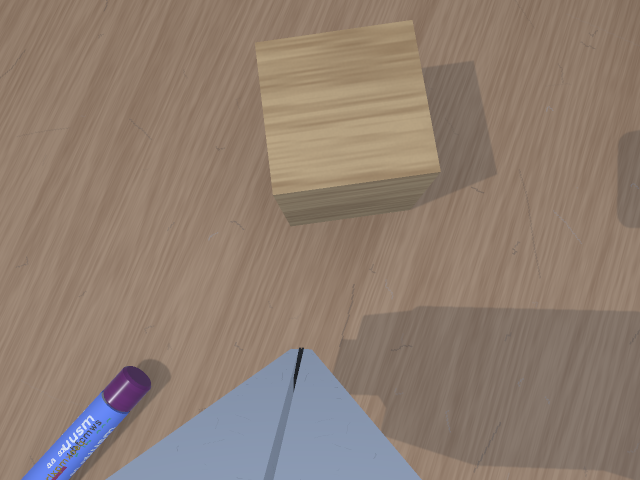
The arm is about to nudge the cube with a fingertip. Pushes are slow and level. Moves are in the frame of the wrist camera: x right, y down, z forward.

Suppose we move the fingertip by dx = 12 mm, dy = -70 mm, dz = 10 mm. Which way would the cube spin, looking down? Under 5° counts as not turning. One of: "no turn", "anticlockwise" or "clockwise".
no turn

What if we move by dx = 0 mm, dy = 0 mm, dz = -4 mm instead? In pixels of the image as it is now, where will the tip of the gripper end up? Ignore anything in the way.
(301, 372)

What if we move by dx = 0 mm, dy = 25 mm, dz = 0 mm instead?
(301, 446)

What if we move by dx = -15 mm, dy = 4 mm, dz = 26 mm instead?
(265, 357)
